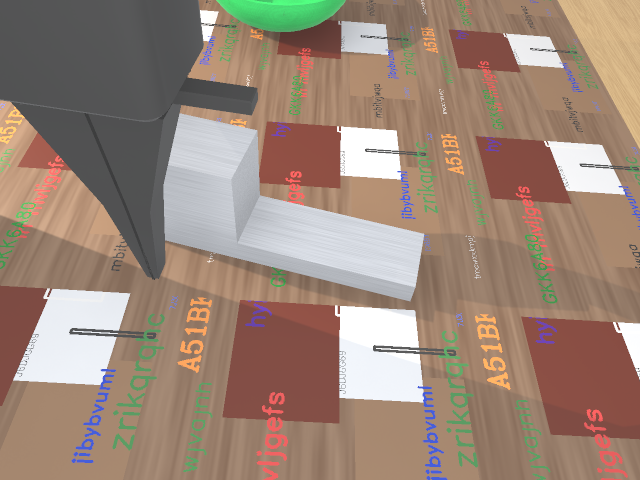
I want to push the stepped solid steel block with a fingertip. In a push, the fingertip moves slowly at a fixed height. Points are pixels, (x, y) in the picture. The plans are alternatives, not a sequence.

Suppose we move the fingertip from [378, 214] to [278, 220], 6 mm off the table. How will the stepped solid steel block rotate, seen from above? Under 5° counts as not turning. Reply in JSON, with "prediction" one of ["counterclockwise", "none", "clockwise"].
{"prediction": "clockwise"}

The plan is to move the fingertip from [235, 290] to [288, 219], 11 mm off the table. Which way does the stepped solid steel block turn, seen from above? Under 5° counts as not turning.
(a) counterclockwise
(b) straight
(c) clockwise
a

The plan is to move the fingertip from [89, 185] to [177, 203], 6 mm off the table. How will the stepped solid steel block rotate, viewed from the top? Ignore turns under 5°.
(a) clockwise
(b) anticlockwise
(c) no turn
c
